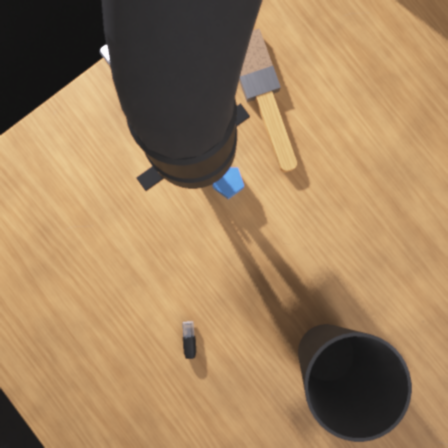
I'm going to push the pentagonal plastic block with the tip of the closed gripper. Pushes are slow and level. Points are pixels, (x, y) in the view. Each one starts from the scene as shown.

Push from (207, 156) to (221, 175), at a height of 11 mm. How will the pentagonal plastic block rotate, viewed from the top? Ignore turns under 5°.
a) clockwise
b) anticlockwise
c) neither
c

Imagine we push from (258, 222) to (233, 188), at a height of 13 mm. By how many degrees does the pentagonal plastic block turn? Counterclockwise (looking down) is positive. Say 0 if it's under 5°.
0

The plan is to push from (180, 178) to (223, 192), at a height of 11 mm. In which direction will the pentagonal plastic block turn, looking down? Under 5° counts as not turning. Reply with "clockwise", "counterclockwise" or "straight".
counterclockwise
